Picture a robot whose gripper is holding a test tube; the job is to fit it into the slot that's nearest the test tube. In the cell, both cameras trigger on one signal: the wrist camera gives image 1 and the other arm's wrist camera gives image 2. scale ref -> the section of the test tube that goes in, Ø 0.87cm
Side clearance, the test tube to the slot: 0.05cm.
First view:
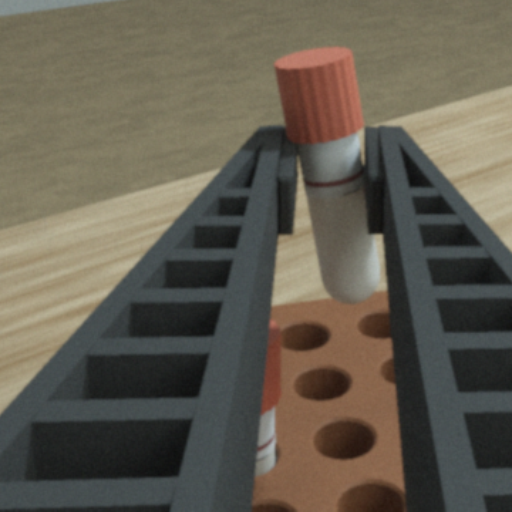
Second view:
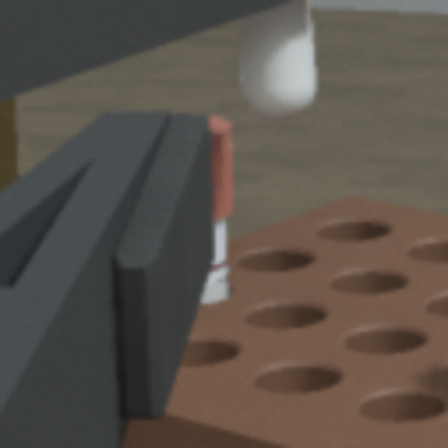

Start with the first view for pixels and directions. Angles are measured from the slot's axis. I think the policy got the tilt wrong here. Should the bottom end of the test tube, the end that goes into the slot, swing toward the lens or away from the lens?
away

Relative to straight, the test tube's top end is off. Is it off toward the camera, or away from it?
away

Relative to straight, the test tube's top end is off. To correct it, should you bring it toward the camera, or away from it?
toward

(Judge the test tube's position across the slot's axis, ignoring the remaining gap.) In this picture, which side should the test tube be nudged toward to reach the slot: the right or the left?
It should be nudged toward the left.

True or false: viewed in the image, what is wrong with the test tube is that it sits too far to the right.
True

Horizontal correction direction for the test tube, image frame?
left

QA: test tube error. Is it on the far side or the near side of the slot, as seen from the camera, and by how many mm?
Near side, 0.9 mm

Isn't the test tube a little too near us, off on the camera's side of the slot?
Yes

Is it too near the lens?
Yes

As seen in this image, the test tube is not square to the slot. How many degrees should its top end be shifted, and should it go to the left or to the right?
9.7 degrees, to the right
